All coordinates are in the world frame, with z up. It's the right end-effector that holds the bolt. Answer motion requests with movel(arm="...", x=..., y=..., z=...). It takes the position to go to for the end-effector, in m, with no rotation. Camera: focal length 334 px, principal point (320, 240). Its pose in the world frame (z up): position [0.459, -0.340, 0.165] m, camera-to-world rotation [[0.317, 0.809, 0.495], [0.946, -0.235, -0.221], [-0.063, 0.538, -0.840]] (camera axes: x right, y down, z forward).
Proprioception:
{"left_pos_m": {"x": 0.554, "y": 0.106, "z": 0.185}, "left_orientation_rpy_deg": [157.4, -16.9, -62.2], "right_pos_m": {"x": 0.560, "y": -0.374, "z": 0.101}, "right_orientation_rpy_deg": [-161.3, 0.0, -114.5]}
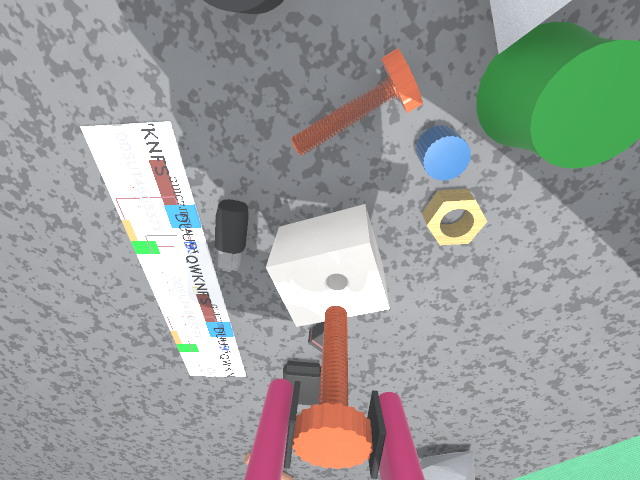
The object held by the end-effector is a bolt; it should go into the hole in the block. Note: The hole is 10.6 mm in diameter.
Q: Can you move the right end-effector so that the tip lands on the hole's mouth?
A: movel(arm="right", x=0.560, y=-0.374, z=0.081)
